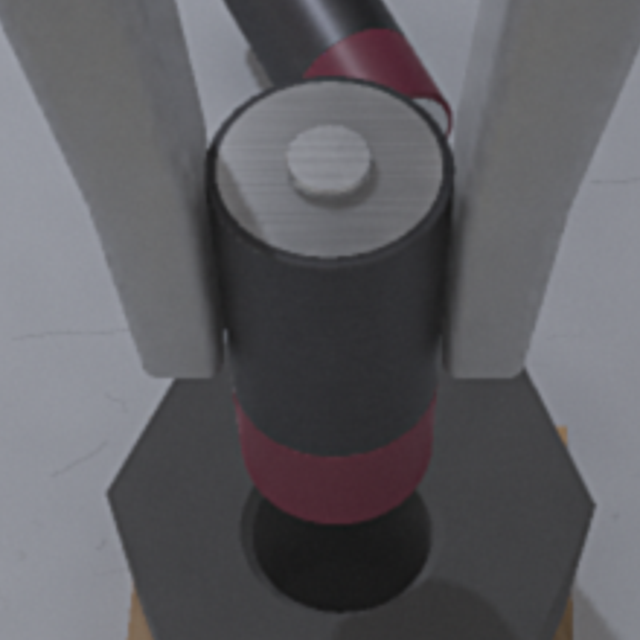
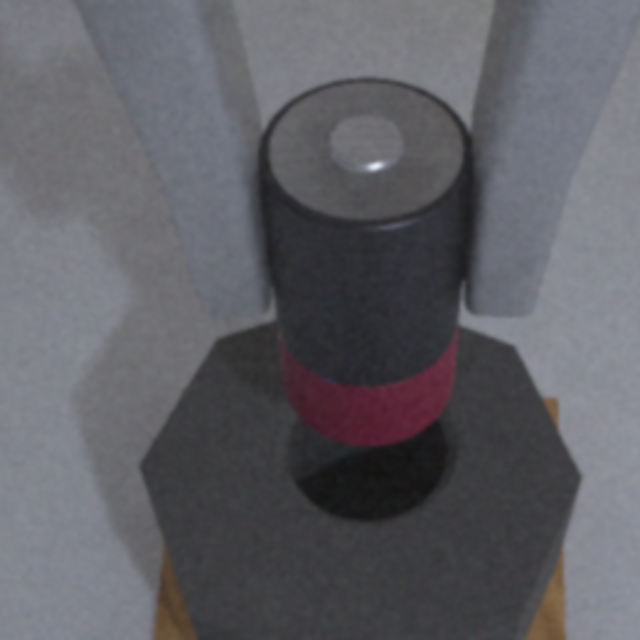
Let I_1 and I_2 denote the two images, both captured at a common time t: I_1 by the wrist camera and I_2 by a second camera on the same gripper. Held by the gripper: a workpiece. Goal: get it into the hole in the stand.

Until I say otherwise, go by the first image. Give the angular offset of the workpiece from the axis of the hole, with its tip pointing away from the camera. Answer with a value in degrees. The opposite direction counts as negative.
0
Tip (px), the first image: (337, 442)
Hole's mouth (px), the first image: (342, 527)
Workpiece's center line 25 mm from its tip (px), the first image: (333, 323)
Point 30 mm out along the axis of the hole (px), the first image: (339, 409)
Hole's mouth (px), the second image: (366, 444)
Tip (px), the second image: (368, 374)
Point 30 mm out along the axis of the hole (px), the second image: (364, 341)
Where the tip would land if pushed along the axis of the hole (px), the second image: (369, 446)
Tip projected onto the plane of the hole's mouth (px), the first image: (339, 525)
